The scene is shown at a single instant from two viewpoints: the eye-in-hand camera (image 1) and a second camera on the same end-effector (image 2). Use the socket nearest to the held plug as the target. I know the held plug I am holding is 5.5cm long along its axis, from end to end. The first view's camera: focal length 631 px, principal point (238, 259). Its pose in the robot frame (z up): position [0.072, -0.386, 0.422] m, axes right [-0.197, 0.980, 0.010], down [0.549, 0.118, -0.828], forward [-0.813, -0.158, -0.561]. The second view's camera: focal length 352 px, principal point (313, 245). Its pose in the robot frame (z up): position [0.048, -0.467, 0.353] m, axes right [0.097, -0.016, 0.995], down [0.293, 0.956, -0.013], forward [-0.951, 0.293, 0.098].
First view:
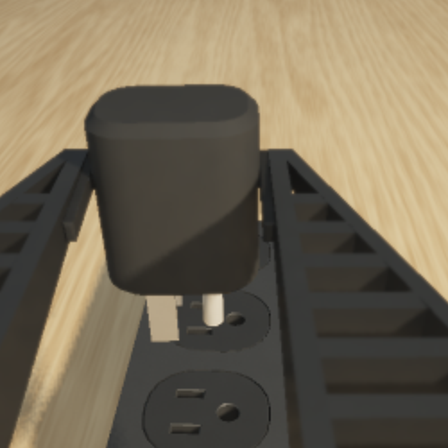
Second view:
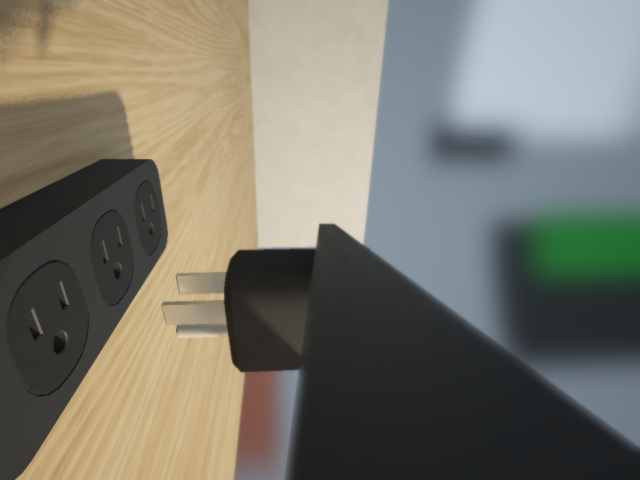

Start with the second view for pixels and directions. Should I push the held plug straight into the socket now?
Not yet. Tilt the held plug's back end 2 deg away from the viewer, pivoting on its tip. Turn it 3 deg clockwise, as seen from its back end. Move the held plug 2 mm toward the bottom of the picture and 3 mm away from the viewer. Then guide it straight in.
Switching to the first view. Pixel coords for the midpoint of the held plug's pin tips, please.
(189, 321)
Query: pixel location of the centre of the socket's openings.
(206, 411)
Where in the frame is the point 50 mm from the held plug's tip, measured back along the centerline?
(174, 128)
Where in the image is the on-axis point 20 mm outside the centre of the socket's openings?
(205, 356)
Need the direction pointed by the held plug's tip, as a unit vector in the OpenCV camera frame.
[0.01, 0.81, 0.58]
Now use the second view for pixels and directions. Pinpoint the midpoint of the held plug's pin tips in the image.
(174, 312)
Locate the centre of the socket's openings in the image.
(54, 325)
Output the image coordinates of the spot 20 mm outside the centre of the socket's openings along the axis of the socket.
(132, 323)
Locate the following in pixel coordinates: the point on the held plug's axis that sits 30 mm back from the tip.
(285, 309)
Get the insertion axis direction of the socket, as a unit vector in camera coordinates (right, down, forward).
[-1.00, 0.01, -0.10]
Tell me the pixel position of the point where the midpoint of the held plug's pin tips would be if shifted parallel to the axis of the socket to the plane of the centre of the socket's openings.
(49, 316)
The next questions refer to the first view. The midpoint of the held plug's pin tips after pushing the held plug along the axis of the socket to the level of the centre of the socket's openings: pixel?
(193, 413)
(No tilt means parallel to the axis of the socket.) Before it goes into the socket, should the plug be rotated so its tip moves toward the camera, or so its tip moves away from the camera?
It should be rotated so its tip moves toward the camera.
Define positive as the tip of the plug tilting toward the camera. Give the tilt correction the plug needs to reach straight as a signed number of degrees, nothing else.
2
